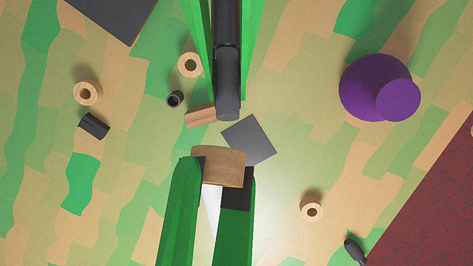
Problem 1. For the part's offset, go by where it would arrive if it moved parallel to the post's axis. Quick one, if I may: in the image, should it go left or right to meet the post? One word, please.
right
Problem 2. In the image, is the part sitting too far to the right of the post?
No
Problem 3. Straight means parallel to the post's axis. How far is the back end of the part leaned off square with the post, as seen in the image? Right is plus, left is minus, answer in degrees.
-8°
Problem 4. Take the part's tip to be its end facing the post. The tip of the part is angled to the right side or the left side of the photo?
It is angled to the right side.
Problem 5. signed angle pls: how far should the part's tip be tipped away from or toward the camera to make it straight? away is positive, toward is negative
+4°
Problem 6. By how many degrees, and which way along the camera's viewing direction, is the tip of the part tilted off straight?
4° toward the camera
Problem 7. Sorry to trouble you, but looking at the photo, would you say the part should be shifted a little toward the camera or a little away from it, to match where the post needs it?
away
